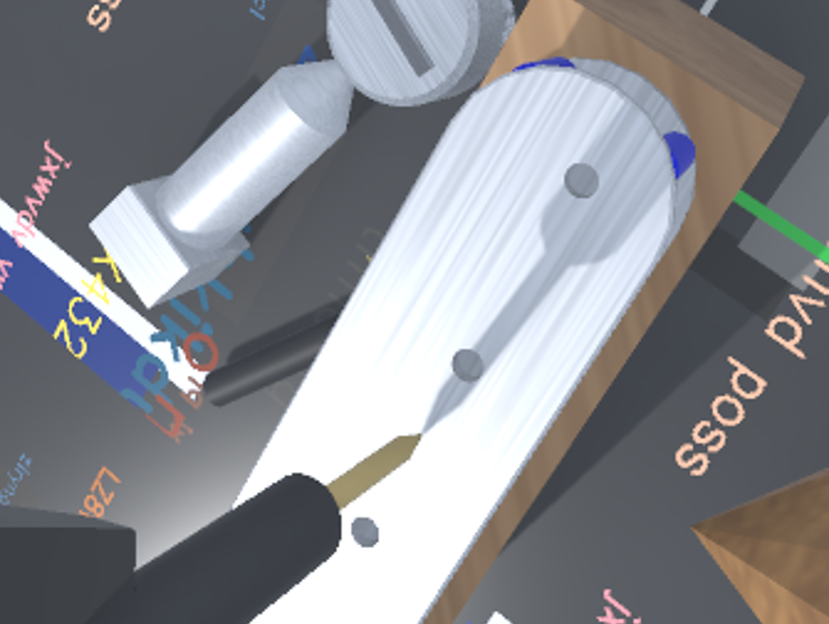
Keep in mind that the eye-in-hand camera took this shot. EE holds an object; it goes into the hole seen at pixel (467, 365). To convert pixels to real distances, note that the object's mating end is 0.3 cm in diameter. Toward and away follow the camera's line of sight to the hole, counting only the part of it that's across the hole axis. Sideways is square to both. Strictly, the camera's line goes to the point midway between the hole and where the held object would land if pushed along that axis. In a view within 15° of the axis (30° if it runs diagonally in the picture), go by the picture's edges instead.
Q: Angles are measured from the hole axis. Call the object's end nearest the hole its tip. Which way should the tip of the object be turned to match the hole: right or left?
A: Left

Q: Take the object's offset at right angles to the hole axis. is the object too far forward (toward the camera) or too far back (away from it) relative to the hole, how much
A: too far back, 11 mm
